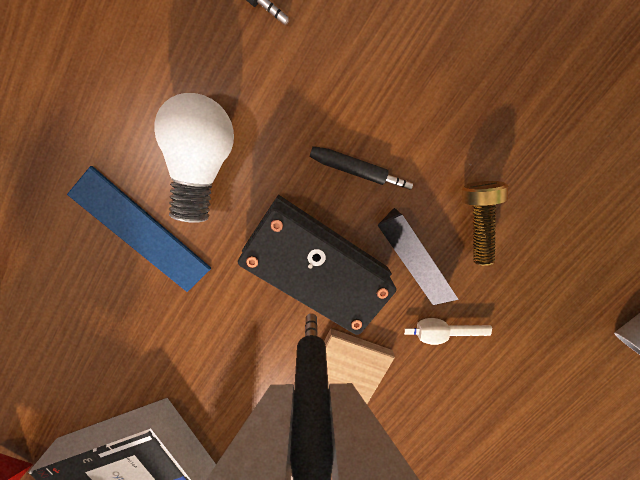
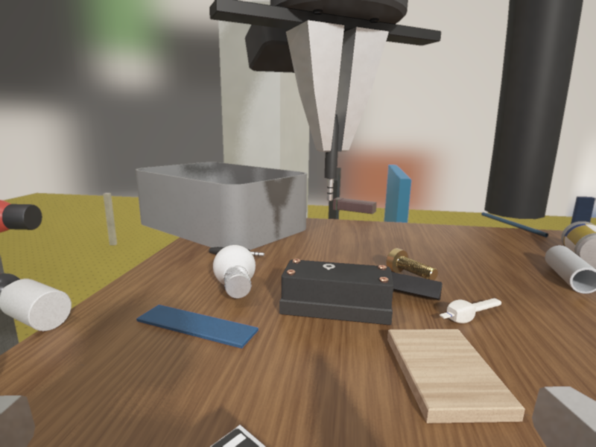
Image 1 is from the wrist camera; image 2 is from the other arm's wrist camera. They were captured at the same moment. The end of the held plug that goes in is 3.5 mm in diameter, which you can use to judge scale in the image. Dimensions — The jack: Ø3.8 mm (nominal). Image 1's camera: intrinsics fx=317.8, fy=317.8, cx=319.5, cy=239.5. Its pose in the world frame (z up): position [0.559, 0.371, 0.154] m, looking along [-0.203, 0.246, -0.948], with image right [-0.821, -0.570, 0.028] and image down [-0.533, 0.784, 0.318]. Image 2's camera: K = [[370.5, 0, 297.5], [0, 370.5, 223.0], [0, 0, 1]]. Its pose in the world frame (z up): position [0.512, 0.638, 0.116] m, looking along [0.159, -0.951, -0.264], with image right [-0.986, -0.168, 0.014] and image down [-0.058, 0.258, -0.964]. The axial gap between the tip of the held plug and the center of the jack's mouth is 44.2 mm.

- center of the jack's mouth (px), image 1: [316, 257]
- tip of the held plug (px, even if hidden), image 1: [311, 317]
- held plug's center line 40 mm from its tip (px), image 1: [311, 439]
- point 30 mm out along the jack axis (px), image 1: [318, 290]
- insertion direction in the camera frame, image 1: [-0.03, -0.32, 0.95]
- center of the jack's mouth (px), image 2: [328, 266]
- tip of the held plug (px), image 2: [329, 200]
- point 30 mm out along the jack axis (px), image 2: [330, 221]
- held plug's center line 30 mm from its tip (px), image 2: [331, 150]
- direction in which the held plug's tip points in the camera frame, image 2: [-0.02, 0.96, 0.27]
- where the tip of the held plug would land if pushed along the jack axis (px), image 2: [327, 267]
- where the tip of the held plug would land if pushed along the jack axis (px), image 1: [311, 261]
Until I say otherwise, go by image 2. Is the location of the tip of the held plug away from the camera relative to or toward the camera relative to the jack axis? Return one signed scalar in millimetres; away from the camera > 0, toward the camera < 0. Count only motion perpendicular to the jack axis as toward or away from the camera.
-3
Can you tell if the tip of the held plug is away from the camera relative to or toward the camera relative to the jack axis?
toward
